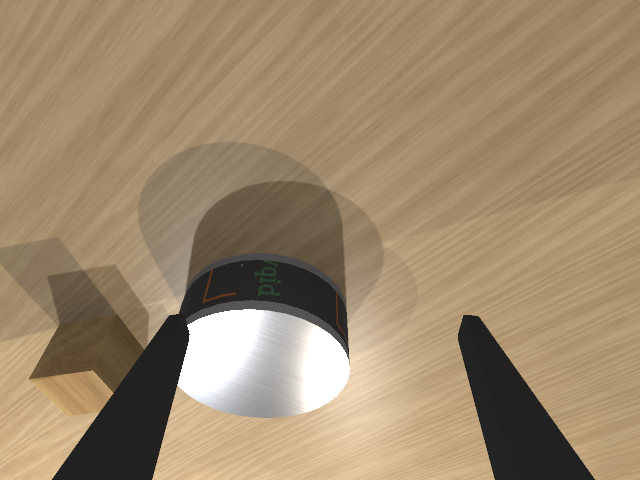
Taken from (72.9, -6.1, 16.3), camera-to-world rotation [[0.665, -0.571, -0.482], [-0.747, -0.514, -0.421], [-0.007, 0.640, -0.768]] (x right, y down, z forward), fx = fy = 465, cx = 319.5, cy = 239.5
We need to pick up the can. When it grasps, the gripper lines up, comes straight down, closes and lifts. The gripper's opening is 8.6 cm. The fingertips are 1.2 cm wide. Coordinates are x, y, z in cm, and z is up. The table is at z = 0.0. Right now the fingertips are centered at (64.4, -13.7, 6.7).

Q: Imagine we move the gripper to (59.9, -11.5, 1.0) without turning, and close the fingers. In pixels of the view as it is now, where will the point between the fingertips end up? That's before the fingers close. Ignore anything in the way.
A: (216, 250)

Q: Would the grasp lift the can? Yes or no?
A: No

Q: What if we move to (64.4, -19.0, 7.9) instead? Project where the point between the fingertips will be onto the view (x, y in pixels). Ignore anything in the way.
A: (437, 417)

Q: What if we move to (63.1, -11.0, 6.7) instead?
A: (225, 306)

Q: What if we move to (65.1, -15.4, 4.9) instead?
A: (372, 296)

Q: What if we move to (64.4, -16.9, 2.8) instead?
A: (382, 283)

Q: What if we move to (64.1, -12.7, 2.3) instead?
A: (296, 227)

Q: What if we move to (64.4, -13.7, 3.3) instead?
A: (323, 252)

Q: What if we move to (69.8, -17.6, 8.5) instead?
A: (567, 342)
